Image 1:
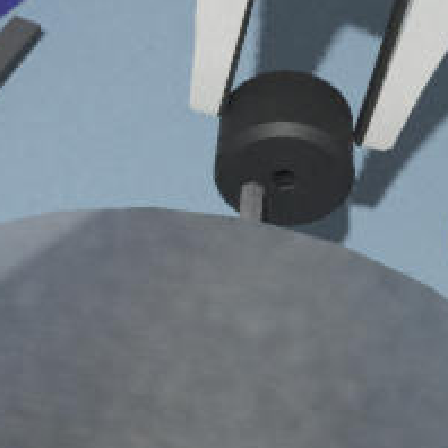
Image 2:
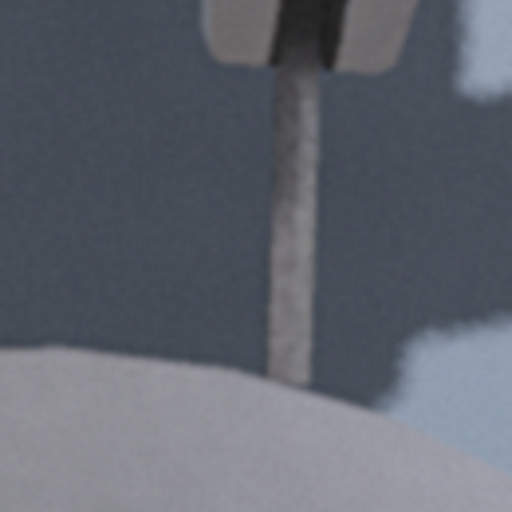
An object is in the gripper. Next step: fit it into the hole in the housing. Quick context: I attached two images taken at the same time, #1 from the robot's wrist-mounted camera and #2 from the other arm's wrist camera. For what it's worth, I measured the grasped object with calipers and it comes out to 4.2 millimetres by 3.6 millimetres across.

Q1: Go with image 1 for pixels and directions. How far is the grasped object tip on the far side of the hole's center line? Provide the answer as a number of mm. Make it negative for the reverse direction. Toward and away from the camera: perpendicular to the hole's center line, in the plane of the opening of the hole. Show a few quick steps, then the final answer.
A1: Image 1: tip at [252, 190], hole at [283, 179]
Image 2: tip at [286, 386], hole at [228, 410]
Let g be the gap along the axis, d the offset away from image 1's camera, and s the offset to the right in image 1
s ≈ -5.0 mm
In image 1 it looks 2.0 mm out along the axis: 0.67 g + 0.74 d + 0.02 s = 2.0
In image 2 it looks 2.3 mm out along the axis: 1.0 g = 2.3
Solving: g = 2.3 mm, d = 0.8 mm
Answer: +0.8
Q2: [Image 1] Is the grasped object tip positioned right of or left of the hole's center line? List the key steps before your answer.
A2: Tip at [252, 190], hole at [283, 179]
Gap along the axis ≈ 2.3 mm
Pushed straight in, it lands at [253, 180]
Its miss has a component of 29.8 px left
Scale that way ≈ 5.91 px/mm
Offset = 29.8 / 5.91 = 5.0 mm
Answer: left
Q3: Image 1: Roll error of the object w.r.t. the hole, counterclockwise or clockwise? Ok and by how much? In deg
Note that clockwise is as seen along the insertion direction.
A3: Can't tell exactly from this view: somewhere between 4° clockwise and 25° counterclockwise. A closer look or another angle would help.
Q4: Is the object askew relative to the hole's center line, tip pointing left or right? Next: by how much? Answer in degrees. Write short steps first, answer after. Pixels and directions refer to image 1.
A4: Tip at [252, 190]
10 mm back along its center line: [249, 232]
If it were straight, that would be at [249, 232]
The difference has a component of 0.0 px left
At about 6.23 px/mm, that's 0.0 / 6.23 = 0.0 mm
Its back end leans asin(0.0 / 10) = 0° that way
Answer: 0°
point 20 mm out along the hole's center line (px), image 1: [278, 265]
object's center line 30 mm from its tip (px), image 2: [297, 47]
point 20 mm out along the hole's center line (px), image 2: [237, 181]
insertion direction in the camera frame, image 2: [-0.04, 0.98, -0.20]
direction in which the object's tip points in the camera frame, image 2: [-0.04, 0.98, -0.20]
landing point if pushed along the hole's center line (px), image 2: [285, 412]
